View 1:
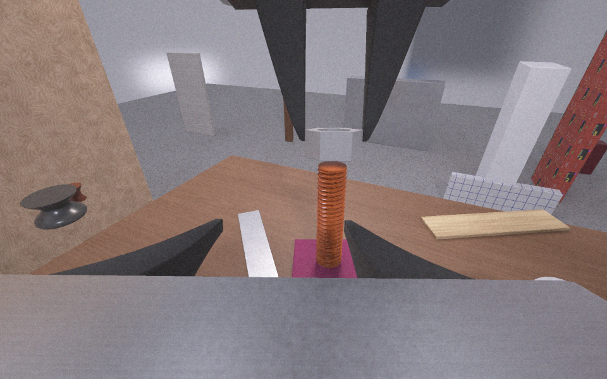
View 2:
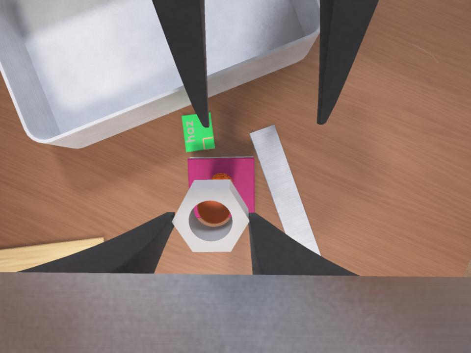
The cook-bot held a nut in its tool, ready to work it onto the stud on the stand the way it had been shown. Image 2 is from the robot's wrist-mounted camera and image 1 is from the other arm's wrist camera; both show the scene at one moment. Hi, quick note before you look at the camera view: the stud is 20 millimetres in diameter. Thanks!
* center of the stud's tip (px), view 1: (332, 165)
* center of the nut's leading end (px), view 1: (332, 156)
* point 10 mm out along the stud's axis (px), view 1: (333, 150)
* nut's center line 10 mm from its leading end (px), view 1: (333, 141)
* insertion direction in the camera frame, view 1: [0.01, 0.91, 0.40]
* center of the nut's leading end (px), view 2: (213, 208)
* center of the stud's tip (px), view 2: (214, 207)
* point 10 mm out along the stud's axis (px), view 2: (212, 212)
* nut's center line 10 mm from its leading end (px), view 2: (211, 215)
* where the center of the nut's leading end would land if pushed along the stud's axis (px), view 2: (214, 205)
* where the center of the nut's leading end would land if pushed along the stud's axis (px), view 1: (332, 165)
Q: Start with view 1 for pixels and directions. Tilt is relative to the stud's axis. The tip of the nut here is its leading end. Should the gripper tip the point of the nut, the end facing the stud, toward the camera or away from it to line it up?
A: Away from it
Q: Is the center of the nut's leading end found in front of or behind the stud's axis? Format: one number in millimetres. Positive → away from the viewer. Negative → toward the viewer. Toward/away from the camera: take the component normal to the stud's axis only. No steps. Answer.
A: -0.9
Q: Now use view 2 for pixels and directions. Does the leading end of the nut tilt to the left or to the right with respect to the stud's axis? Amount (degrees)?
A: 0 degrees
